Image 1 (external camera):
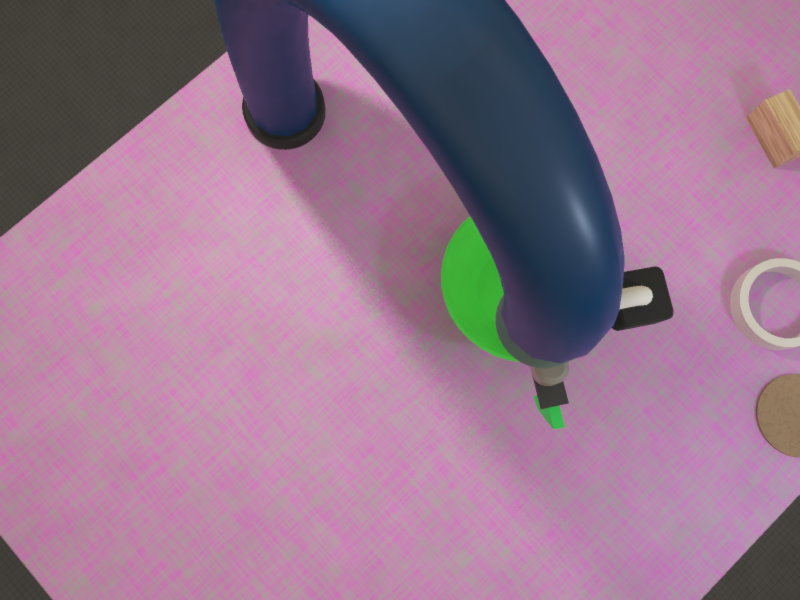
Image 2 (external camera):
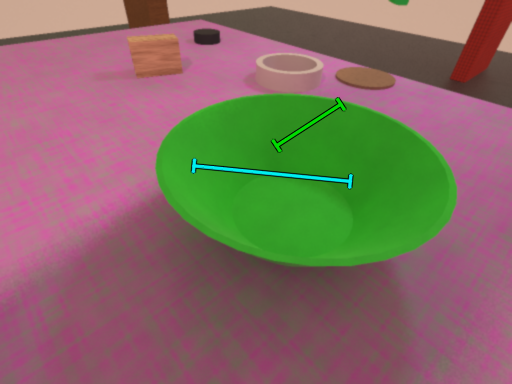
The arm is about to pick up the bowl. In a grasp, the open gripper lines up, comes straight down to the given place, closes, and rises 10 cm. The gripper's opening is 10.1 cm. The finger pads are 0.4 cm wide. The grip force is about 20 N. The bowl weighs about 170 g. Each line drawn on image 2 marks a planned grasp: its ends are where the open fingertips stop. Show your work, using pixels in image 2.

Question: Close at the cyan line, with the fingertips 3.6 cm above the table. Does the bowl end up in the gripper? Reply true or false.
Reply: Open fingertips: (193, 165) and (350, 181)
Way in: a finger hits the bowl at (183, 155).
Answer: false
